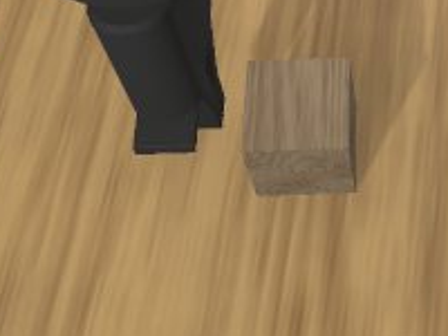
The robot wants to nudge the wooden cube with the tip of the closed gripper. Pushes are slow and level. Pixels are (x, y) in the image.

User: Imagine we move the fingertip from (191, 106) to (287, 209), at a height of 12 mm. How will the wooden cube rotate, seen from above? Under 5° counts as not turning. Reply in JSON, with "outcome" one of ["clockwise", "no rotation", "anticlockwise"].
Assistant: {"outcome": "anticlockwise"}
